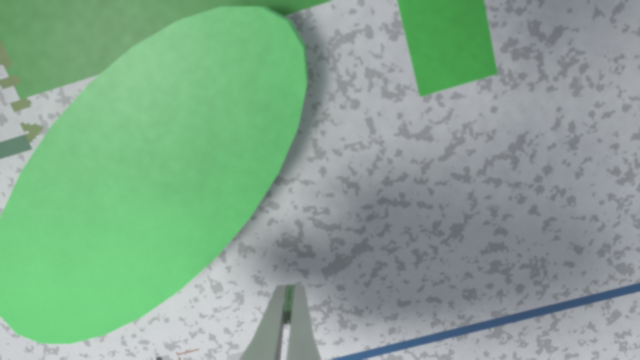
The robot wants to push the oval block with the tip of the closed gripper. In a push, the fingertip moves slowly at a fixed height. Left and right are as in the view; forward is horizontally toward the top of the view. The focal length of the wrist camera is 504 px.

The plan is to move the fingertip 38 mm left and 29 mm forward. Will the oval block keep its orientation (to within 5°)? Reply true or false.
true
